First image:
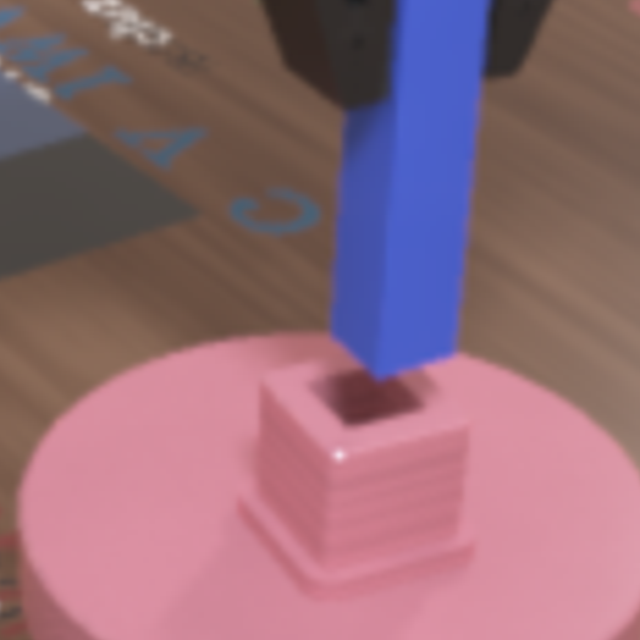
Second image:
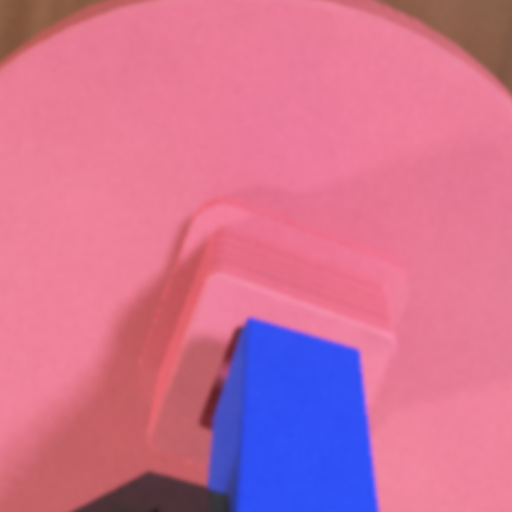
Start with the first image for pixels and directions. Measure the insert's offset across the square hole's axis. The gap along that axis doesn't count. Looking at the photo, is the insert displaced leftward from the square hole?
No
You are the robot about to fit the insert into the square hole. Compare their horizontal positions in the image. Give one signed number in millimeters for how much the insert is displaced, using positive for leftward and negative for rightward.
-2 mm
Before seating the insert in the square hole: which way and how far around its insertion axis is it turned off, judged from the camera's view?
counterclockwise 3°
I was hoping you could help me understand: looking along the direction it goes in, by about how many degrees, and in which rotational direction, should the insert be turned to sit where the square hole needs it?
3° clockwise
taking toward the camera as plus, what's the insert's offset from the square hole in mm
+3 mm
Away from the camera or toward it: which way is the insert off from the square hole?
toward
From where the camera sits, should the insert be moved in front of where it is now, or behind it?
behind
